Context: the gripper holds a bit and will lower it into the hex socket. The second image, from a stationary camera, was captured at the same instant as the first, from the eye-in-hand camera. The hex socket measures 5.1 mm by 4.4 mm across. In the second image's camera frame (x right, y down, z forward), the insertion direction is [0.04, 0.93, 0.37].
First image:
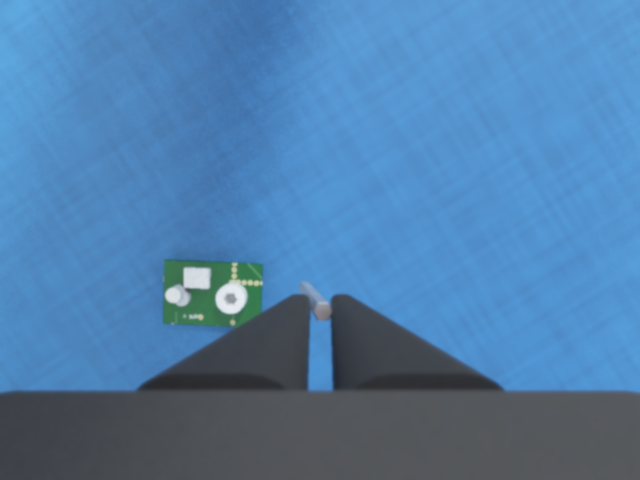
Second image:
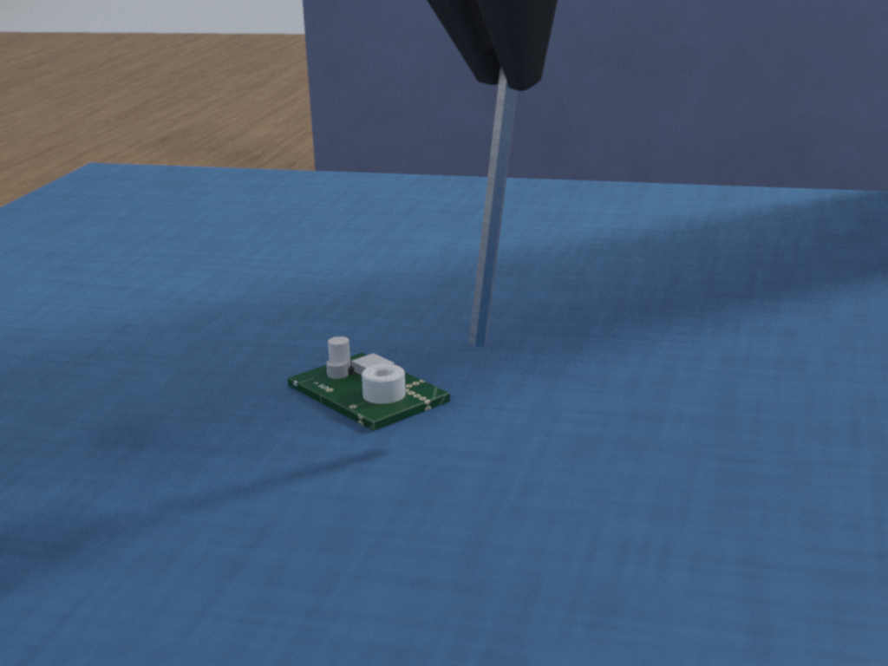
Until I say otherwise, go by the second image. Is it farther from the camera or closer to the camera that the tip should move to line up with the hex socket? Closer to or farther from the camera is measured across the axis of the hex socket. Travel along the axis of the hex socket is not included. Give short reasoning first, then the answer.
The second image: tip at [477, 343], hex socket at [382, 371]
The first image: tip at [304, 287], hex socket at [230, 299]
Let g be the gap along the axis, d the offset away from the second image's camera, and s the offset to the right in the second image
s ≈ 23.2 mm
In the second image it looks 5.2 mm out along the axis: 0.92 g + 0.4 d - 0.02 s = 5.2
In the first image it looks 14.3 mm across the axis (down is positive): -1.0 d - 0.1 s = 14.3
Solving: g = 13.4 mm, d = -16.6 mm
Answer: Farther
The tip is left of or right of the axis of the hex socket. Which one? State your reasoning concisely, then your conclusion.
Tip at [477, 343], hex socket at [382, 371]
Gap along the axis ≈ 13.3 mm
Pushed straight in, it lands at [479, 395]
Its miss has a component of 95.0 px right
Scale that way ≈ 4.1 px/mm
Offset = 95.0 / 4.1 = 23.2 mm
Answer: Right
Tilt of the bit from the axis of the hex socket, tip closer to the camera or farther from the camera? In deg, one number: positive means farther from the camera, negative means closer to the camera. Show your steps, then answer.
If it were straight, the bit would be seen about 68° from end-on
It's seen about 67° from end-on
Its rear end leans 68 - 67 = 1° closer to the camera, so its tip points farther from the camera
Answer: +1
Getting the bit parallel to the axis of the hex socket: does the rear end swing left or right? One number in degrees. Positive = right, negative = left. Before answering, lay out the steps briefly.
Tip at [477, 343]
50 mm back along its center line: [502, 136]
If it were straight, that would be at [471, 134]
The difference has a component of 30.5 px right
At about 4.54 px/mm, that's 30.5 / 4.54 = 6.7 mm
Its rear end leans asin(6.7 / 50) = 8° that way, so its tip points left
Answer: -8
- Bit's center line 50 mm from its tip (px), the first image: [314, 301]
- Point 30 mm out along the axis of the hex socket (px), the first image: [212, 316]
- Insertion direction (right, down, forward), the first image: [0.02, -0.08, 1.00]
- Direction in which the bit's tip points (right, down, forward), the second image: [-0.10, 0.92, 0.39]
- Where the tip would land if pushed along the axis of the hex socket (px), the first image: [306, 281]
